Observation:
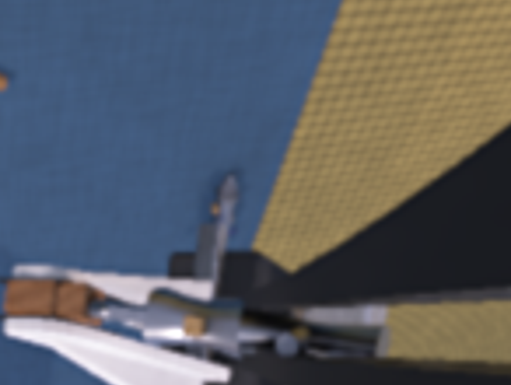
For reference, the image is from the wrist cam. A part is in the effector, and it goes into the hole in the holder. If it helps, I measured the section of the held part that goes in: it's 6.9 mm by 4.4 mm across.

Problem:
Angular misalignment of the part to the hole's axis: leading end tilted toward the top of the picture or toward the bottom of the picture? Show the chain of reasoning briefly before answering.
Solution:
Leading end at (96, 307)
50 mm back along its center line: (290, 333)
If it were straight, that would be at (294, 318)
The difference has a component of 15.6 px toward the bottom of the picture
At about 4.45 px/mm, that's 15.6 / 4.45 = 3.5 mm
Its back end leans asin(3.5 / 50) = 4° that way, so its leading end points toward the top of the picture
Answer: Up

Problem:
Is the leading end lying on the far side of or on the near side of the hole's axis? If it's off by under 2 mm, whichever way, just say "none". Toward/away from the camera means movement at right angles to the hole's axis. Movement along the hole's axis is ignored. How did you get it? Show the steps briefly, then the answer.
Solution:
Leading end at (96, 307), hole at (94, 304)
Gap along the axis ≈ 3.0 mm
Pushed straight in, it lands at (85, 307)
Its miss has a component of 8.6 px to the near side
Scale that way ≈ 1.85 px/mm
Offset = 8.6 / 1.85 = 4.6 mm
Answer: Near side
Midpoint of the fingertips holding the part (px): (260, 331)
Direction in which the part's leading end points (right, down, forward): [-0.92, -0.13, 0.38]
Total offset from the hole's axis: 4.8 mm
